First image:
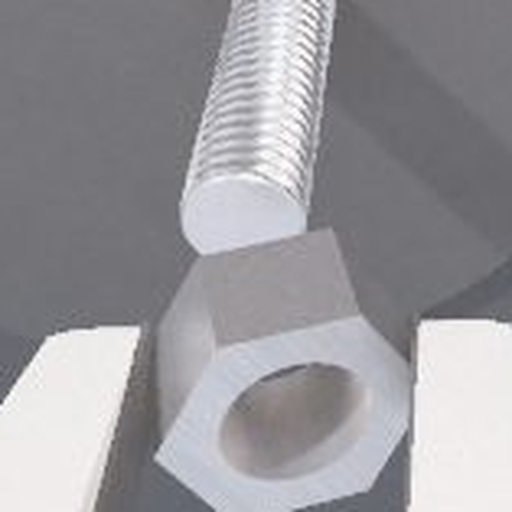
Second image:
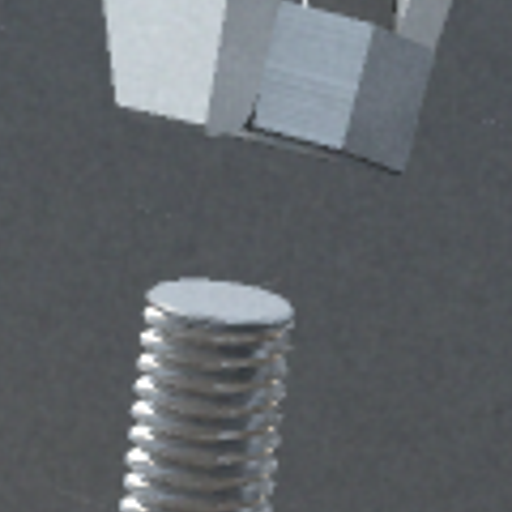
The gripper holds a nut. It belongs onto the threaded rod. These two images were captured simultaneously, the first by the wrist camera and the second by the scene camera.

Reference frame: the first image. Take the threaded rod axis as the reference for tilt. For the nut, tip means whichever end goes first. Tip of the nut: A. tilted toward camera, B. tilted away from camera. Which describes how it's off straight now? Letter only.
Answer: B
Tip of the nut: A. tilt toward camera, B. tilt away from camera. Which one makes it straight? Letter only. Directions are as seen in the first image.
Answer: A
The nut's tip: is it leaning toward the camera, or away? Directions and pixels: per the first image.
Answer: away
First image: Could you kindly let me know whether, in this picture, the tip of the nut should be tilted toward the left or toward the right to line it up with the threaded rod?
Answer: The tip should be tilted toward the right.
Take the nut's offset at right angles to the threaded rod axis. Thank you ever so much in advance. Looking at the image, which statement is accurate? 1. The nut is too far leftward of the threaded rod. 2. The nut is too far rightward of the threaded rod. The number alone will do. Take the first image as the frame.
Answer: 2
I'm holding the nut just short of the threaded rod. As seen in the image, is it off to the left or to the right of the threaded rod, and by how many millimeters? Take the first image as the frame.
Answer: To the right, 4.2 mm
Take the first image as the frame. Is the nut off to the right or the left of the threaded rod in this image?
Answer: The right
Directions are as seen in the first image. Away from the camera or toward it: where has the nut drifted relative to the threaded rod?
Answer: Toward it
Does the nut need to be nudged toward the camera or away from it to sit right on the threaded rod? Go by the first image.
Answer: Away from it
